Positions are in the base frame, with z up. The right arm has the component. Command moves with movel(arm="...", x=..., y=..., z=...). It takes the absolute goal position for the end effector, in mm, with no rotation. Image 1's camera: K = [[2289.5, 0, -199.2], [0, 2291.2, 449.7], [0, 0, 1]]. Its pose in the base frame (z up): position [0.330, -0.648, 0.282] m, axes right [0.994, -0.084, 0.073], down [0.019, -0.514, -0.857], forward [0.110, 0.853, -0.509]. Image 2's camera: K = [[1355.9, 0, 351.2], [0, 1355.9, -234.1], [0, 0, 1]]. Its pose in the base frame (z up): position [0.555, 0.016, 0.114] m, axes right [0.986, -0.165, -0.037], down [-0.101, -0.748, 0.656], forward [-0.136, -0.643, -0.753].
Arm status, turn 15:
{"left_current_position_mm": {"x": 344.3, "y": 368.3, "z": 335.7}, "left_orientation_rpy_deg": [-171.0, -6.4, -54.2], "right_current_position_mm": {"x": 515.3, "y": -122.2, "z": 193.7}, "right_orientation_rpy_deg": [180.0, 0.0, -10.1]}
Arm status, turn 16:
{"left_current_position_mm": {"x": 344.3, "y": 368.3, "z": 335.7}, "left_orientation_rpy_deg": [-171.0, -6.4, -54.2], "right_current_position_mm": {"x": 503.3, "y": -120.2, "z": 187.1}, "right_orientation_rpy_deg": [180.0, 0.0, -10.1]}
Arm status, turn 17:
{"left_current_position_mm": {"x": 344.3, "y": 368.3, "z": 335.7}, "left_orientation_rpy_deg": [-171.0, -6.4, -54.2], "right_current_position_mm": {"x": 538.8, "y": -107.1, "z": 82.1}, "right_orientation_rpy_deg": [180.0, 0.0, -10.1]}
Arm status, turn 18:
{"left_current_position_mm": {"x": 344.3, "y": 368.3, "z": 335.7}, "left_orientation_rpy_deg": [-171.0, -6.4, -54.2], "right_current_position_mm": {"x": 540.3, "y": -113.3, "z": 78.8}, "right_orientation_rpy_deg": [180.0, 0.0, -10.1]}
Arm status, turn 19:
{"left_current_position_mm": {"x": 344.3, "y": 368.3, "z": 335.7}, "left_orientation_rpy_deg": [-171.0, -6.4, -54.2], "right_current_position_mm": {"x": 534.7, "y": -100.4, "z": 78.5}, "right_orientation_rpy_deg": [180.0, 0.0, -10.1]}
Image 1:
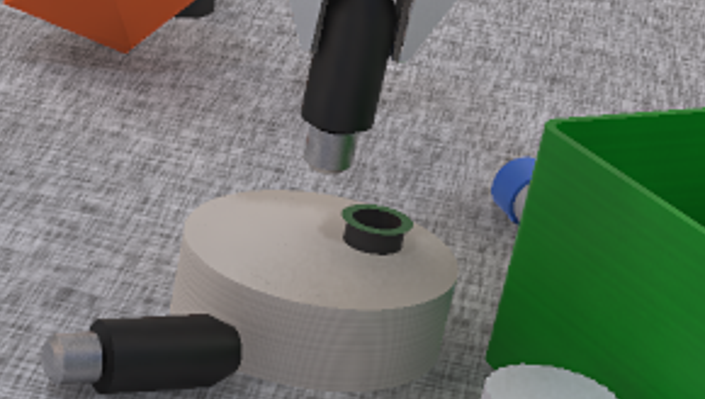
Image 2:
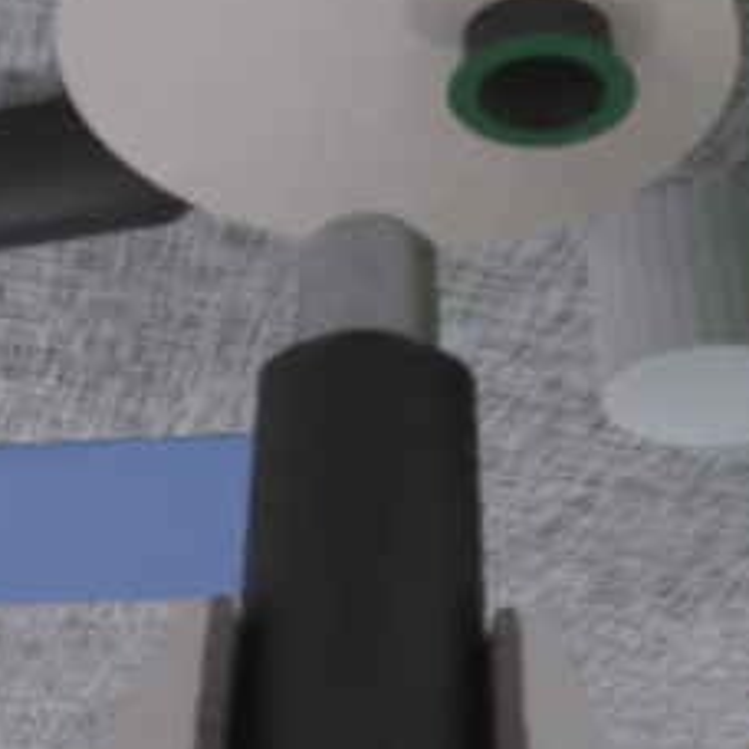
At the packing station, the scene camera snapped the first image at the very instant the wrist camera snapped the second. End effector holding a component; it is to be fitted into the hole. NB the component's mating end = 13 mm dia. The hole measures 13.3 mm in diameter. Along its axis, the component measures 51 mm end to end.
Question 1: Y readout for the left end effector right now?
368.3 mm
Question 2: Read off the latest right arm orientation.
[180.0, 0.0, -10.1]
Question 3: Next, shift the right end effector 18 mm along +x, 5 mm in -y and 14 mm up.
movel(arm="right", x=552.7, y=-105.4, z=92.5)
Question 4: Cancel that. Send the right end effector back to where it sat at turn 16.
movel(arm="right", x=503.3, y=-120.2, z=187.1)
